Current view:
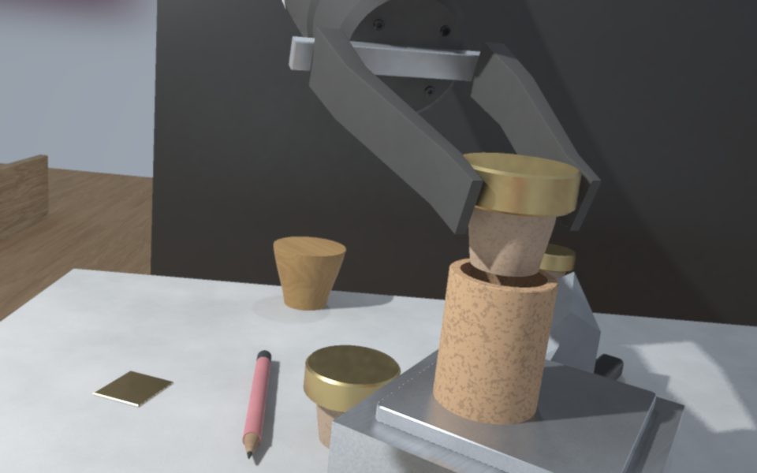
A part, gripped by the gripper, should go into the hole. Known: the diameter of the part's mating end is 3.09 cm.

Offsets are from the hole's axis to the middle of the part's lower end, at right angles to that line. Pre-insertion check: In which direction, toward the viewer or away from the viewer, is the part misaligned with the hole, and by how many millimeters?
Away from the viewer, 3.2 mm
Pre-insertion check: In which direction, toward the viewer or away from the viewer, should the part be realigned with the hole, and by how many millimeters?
Toward the viewer, 3.2 mm
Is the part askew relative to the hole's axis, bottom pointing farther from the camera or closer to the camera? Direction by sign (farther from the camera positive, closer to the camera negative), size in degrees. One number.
2.9
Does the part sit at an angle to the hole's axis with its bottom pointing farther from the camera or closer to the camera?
Farther
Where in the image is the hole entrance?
(503, 273)
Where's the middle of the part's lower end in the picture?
(504, 264)
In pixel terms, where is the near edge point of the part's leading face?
(502, 275)
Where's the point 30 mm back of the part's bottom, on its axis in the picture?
(515, 184)
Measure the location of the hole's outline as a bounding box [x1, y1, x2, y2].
[460, 260, 547, 287]
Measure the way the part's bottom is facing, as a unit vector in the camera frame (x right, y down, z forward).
[-0.08, 0.96, 0.28]
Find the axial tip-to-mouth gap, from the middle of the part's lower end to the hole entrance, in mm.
2.4 mm
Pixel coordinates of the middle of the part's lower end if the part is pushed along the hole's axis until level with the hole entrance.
(503, 271)
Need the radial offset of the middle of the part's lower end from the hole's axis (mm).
3.2 mm
